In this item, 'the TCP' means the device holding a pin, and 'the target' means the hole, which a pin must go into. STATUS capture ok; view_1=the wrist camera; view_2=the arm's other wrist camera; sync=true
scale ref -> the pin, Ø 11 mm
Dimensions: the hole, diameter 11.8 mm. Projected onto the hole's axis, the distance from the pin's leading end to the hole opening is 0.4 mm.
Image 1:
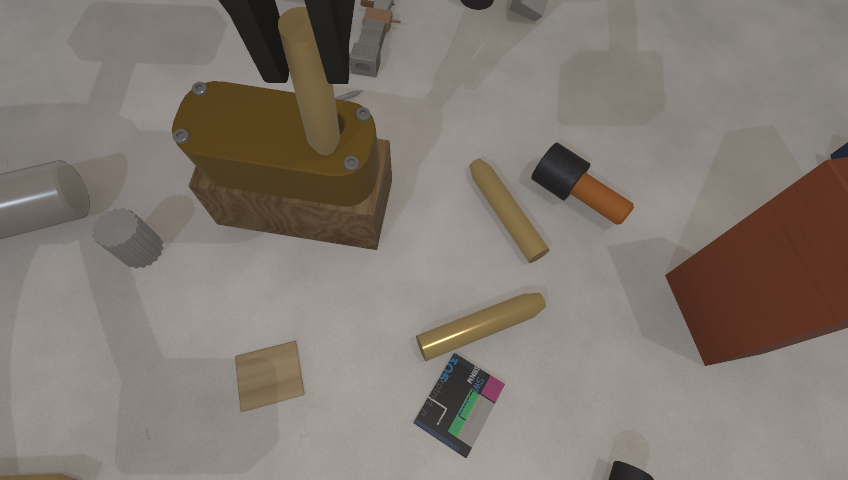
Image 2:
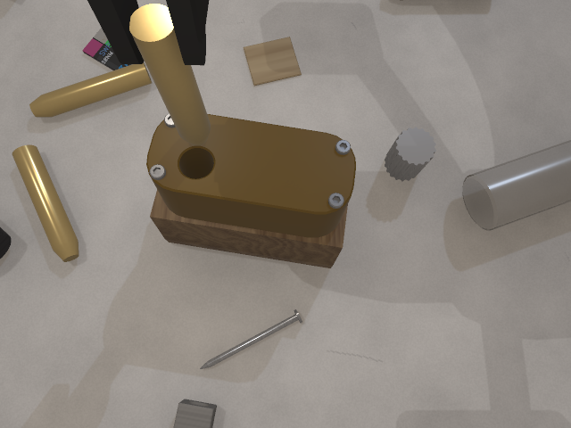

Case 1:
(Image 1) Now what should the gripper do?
Tilt the pin's tail end 3° left, pivoting on its leading end. Move the pin 3.0 mm right and 9.0 mm away from the camera. Then guide it straight in.
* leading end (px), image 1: (325, 147)
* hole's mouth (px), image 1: (327, 124)
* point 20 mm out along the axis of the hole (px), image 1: (317, 89)
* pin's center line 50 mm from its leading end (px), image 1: (305, 44)
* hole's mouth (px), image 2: (196, 162)
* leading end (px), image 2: (198, 137)
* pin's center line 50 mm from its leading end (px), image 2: (159, 41)
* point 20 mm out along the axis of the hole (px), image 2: (187, 133)
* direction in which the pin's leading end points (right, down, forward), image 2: [0.02, 0.33, 0.95]
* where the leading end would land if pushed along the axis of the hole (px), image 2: (198, 137)
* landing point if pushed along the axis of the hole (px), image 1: (325, 147)
